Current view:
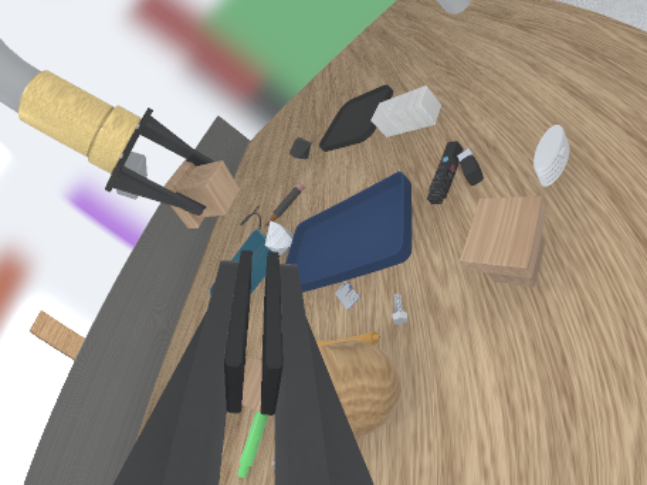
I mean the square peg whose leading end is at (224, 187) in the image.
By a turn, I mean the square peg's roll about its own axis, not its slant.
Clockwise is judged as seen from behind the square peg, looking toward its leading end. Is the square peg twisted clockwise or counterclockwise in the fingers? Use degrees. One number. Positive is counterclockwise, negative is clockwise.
16
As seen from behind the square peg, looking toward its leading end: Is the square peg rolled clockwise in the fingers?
no
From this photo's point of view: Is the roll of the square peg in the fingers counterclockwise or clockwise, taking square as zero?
clockwise
